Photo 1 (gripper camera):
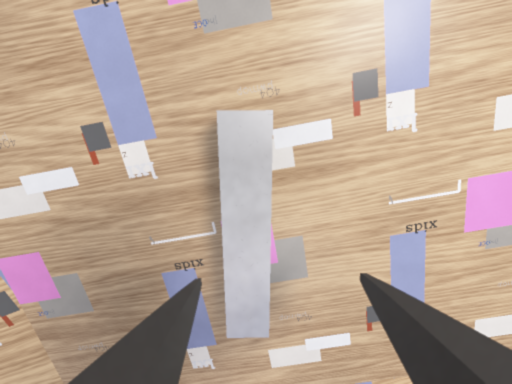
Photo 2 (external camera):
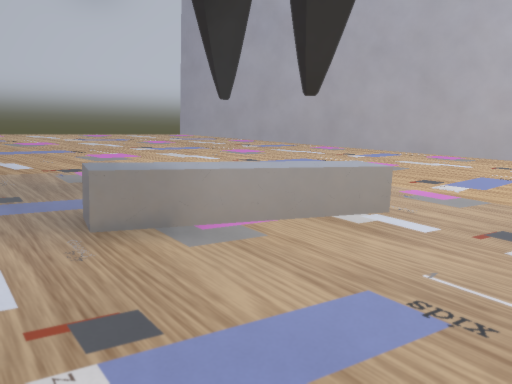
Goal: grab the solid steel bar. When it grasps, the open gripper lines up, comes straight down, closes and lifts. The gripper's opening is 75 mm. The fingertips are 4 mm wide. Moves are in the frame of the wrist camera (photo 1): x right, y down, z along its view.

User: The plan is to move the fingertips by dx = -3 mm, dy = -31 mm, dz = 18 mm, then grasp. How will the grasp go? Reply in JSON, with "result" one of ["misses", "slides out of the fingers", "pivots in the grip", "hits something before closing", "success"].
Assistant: {"result": "misses"}
